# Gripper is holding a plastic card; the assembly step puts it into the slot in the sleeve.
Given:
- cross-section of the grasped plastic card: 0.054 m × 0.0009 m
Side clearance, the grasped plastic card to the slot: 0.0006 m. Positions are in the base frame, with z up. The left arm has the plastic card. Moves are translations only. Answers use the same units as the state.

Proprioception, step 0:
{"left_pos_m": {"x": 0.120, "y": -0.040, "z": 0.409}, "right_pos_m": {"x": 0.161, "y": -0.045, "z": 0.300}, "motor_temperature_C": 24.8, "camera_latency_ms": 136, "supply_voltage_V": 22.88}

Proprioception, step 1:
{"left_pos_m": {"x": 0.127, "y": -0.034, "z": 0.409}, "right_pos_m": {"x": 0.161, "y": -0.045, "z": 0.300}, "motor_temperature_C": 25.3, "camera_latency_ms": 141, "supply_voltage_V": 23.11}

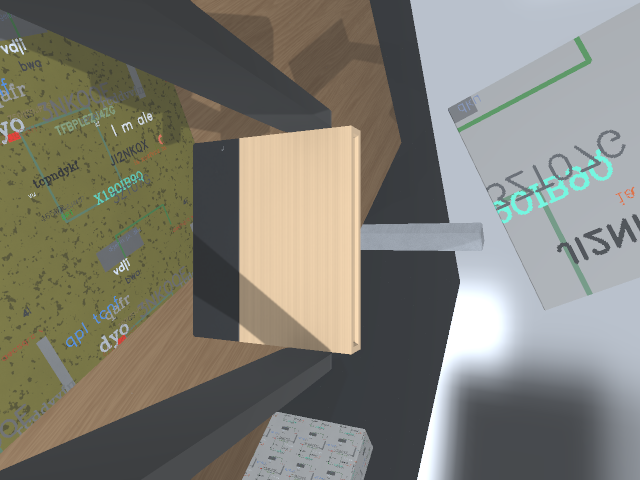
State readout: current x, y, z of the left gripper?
{"x": 0.127, "y": -0.034, "z": 0.409}
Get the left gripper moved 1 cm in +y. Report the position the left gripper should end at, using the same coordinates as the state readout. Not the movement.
{"x": 0.127, "y": -0.024, "z": 0.409}
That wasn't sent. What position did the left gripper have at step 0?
{"x": 0.120, "y": -0.040, "z": 0.409}
